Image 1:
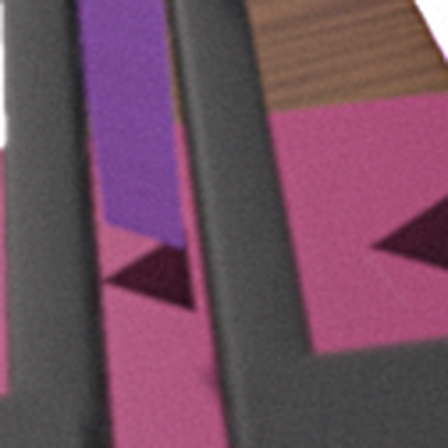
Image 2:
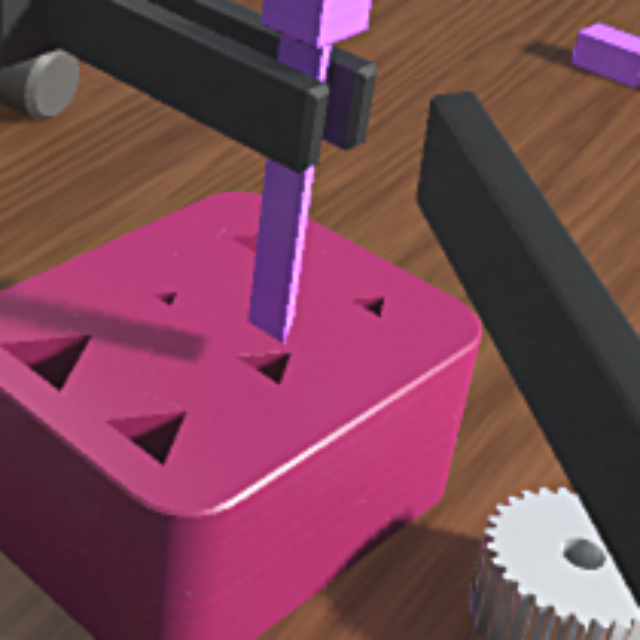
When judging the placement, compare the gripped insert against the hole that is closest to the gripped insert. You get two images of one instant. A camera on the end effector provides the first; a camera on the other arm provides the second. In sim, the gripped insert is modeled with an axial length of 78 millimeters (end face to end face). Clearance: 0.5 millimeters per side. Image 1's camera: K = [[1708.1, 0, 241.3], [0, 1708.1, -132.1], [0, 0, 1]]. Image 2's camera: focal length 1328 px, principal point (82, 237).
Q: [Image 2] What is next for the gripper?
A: It's lined up and straight, so slide it straight in.
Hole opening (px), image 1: (161, 273)
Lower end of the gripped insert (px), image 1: (155, 217)
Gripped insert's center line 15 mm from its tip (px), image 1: (143, 104)
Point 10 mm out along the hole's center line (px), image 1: (153, 204)
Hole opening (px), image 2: (269, 364)
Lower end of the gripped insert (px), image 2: (274, 327)
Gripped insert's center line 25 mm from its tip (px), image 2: (291, 200)
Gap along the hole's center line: 7.9 mm
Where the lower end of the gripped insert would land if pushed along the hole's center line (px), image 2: (269, 364)
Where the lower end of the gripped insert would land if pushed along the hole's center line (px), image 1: (161, 272)
